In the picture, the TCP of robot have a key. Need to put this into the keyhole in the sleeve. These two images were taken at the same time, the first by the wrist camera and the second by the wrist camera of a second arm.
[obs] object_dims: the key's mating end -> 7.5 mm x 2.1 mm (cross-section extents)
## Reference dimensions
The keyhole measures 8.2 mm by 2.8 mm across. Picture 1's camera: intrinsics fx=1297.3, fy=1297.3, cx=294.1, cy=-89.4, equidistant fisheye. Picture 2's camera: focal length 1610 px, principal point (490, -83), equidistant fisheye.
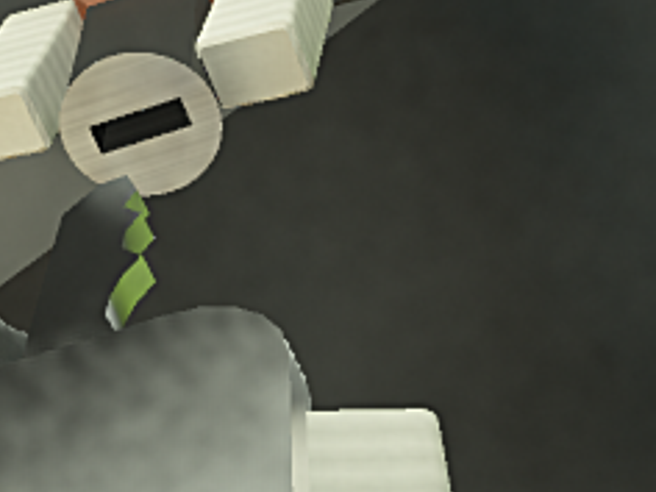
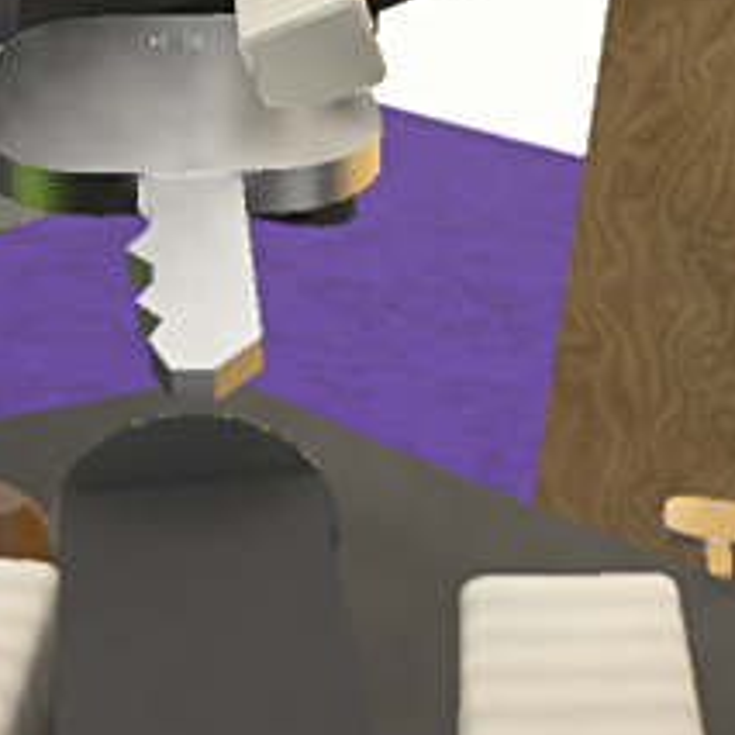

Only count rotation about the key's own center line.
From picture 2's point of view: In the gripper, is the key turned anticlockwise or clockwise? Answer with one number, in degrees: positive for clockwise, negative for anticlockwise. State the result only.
+22
